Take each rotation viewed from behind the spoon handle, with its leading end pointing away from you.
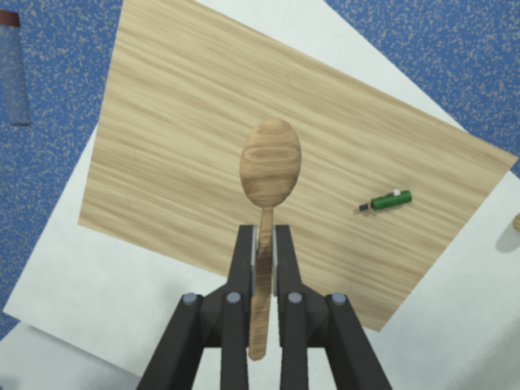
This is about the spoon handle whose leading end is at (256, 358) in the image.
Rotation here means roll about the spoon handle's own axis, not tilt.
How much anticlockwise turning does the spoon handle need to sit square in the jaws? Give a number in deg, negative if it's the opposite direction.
-14.2

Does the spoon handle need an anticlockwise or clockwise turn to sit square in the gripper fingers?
Clockwise
